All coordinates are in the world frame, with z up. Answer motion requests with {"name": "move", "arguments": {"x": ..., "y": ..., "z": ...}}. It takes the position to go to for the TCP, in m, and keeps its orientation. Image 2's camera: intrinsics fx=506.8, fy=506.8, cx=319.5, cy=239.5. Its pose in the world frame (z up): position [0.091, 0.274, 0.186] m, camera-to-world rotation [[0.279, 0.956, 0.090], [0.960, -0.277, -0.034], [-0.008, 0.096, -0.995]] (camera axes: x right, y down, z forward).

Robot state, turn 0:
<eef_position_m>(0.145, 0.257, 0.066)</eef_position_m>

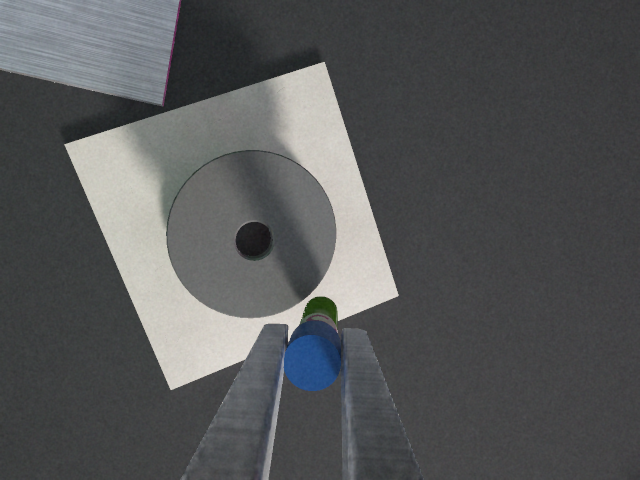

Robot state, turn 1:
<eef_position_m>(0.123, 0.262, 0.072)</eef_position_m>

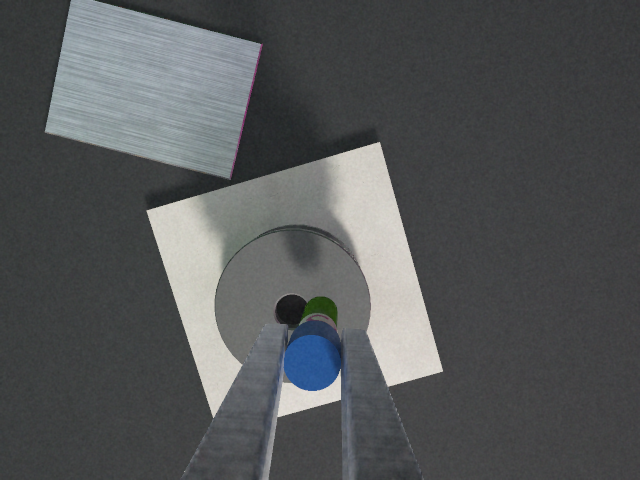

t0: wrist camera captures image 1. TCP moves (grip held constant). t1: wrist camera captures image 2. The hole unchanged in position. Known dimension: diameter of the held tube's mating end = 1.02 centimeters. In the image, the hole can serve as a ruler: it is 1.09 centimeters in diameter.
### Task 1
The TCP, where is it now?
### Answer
(0.123, 0.262, 0.072)

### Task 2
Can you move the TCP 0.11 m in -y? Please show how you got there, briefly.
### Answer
Now at (0.123, 0.262, 0.072)
Move by (0.000, -0.110, 0.000)
x: 0.123 + 0.000 = 0.123
y: 0.262 - 0.110 = 0.152
z: 0.072 + 0.000 = 0.072
=> {"name": "move", "arguments": {"x": 0.123, "y": 0.152, "z": 0.072}}

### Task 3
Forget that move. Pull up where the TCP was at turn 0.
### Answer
(0.145, 0.257, 0.066)
